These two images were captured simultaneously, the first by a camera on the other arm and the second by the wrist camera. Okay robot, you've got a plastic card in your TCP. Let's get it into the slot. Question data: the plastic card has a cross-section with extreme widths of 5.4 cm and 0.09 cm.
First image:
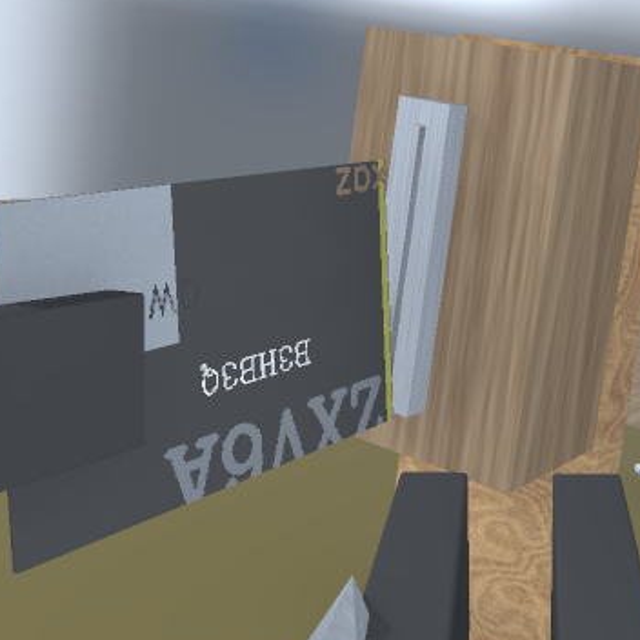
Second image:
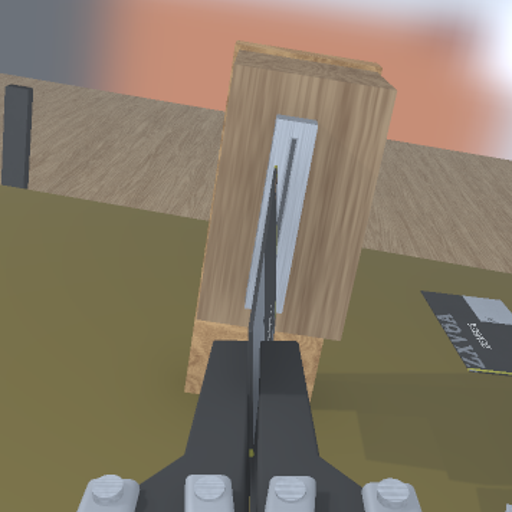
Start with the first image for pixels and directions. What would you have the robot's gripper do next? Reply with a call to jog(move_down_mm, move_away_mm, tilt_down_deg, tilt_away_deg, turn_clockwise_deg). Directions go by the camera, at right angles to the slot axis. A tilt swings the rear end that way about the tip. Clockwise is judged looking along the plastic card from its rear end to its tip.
jog(-6.3, -2.7, -3, -4, 9)
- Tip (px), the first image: (387, 290)
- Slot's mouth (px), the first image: (403, 256)
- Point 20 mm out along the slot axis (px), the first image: (343, 265)
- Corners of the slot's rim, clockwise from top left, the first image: (417, 131), (423, 132), (389, 379), (383, 378)
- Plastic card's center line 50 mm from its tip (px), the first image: (198, 340)
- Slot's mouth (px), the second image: (279, 221)
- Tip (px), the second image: (275, 244)
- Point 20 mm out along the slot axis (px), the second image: (280, 246)
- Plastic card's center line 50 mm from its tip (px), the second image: (264, 337)
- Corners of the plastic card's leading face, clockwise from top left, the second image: (274, 169), (277, 169), (275, 313), (273, 313)
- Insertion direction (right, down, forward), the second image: [0.02, -0.30, 0.95]
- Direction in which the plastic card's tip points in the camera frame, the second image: [0.08, -0.36, 0.93]
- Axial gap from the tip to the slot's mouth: 3.4 mm
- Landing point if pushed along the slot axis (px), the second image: (275, 240)
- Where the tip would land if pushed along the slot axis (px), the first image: (397, 288)
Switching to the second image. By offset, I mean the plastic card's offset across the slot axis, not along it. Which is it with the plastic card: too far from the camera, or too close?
Too far from the camera, 6.7 mm.
